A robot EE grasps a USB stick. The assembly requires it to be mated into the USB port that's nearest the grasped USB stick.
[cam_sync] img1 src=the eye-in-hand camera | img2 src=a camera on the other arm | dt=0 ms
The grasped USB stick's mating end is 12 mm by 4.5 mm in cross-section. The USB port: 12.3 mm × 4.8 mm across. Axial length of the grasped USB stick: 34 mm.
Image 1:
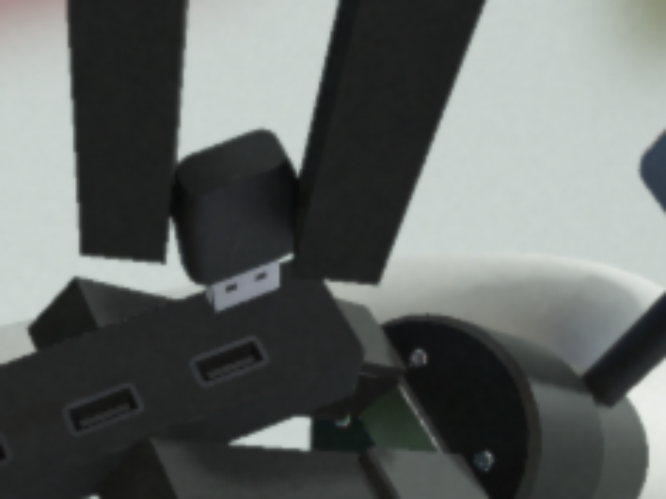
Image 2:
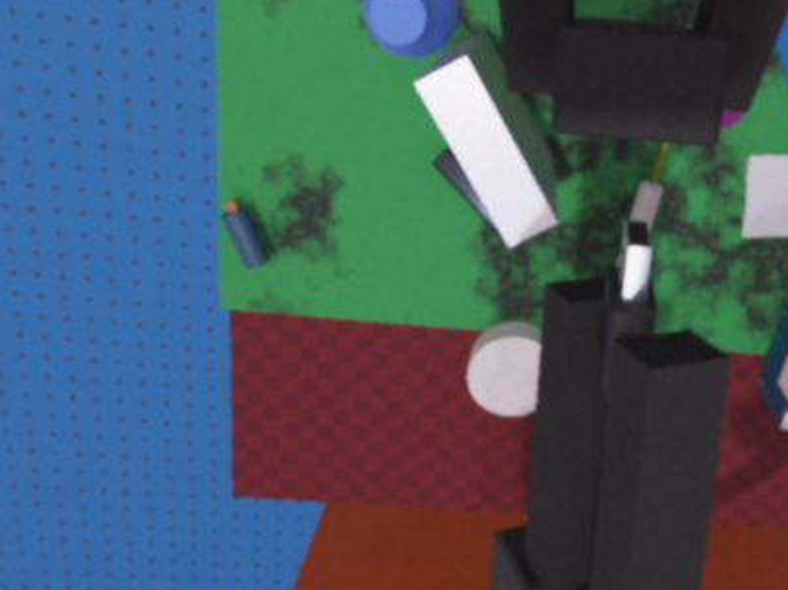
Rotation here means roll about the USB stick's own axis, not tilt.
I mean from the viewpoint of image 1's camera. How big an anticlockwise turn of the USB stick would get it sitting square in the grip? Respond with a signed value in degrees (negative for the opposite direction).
-26
